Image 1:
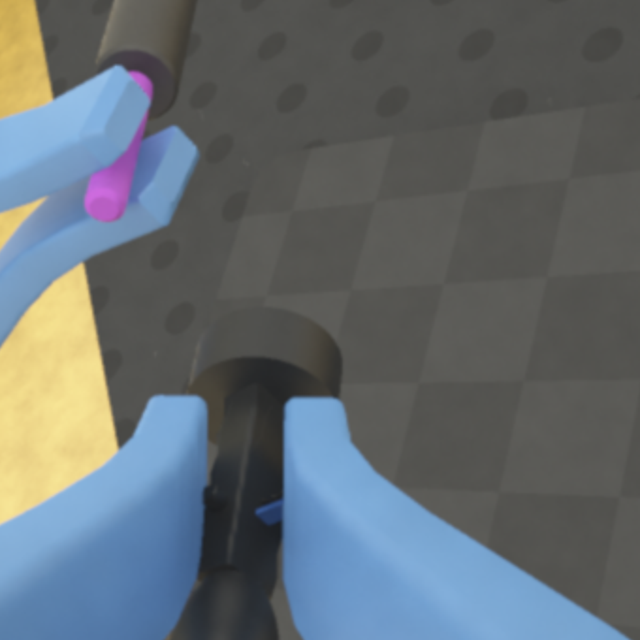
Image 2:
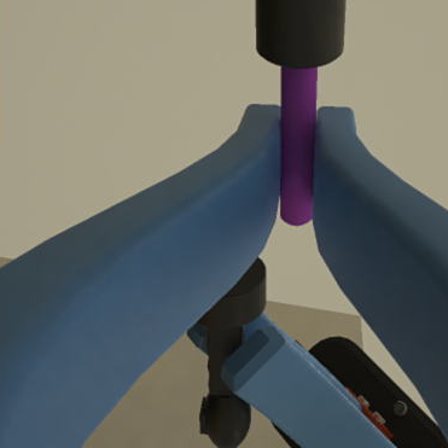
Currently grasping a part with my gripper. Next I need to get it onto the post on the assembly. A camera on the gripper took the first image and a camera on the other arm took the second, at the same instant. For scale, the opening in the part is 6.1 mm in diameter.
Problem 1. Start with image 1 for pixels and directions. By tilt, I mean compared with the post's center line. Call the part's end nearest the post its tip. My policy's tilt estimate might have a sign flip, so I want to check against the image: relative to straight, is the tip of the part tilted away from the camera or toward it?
The tip is tilted toward the camera.
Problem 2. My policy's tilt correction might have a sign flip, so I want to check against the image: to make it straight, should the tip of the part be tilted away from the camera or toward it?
The tip should be tilted away from the camera.
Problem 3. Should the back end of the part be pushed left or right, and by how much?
Right, 2.4°
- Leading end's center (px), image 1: (269, 359)
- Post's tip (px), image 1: (104, 208)
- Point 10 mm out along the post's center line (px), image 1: (92, 254)
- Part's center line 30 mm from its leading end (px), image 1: (237, 562)
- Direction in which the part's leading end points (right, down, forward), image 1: [0.13, -0.74, 0.66]
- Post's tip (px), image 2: (296, 219)
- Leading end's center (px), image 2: (224, 270)
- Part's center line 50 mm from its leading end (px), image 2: (227, 440)
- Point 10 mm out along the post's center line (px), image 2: (295, 264)
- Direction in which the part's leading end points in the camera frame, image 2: [0.02, -0.88, -0.48]
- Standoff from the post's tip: 28 mm
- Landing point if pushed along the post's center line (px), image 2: (220, 157)
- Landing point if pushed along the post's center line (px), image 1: (282, 219)
